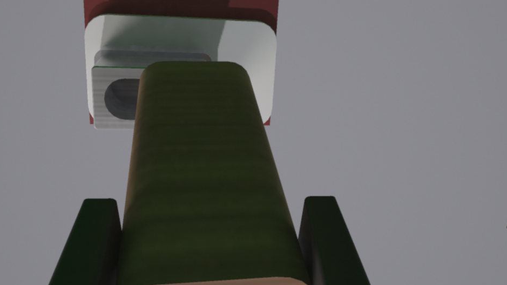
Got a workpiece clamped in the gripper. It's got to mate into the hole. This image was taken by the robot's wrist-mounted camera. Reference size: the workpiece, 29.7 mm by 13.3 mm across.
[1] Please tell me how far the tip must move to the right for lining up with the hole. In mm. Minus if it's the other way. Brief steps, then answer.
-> Tip at [195, 83], hole at [152, 99]
Gap along the axis ≈ 24.8 mm
Pushed straight in, it lands at [191, 67]
Its miss has a component of 40.7 px to the right
Scale that way ≈ 3.17 px/mm
Offset = 40.7 / 3.17 = 12.8 mm
Answer: -12.8
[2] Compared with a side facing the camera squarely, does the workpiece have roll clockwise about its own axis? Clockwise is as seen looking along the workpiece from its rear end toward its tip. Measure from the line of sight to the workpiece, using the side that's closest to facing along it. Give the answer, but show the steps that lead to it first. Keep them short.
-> Across its tip, its midline runs from [140, 84] to [249, 83]
Square to the camera, that would run from [140, 88] to [249, 79]
So it's rolled about 5° clockwise
Answer: Yes
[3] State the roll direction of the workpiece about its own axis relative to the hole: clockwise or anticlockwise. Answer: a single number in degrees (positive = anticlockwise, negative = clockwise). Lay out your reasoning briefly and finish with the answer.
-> Across its tip, its midline runs from [140, 84] to [249, 83]
Matched to the hole, that would run from [140, 82] to [249, 85]
So it's rolled about 2° anticlockwise
Answer: 2
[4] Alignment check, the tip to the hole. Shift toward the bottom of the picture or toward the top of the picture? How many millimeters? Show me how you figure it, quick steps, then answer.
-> Tip at [195, 83], hole at [152, 99]
Gap along the axis ≈ 24.8 mm
Pushed straight in, it lands at [191, 67]
Its miss has a component of 30.8 px toward the top of the picture
Scale that way ≈ 3.09 px/mm
Offset = 30.8 / 3.09 = 10.0 mm
Answer: Down, 10.0 mm
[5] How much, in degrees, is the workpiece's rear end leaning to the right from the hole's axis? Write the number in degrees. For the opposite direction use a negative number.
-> -1
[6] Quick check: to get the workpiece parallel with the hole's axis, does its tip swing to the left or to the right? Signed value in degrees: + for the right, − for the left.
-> -1
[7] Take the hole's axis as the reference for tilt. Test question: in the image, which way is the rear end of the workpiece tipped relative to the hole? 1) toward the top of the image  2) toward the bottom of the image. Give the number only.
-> 2
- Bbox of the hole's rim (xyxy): [104, 78, 198, 120]
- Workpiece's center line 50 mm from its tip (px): [206, 206]
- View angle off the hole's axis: 14°
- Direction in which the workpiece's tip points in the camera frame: [-0.14, -0.56, 0.82]
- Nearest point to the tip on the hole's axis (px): [149, 121]
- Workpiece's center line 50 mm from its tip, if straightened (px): [210, 143]
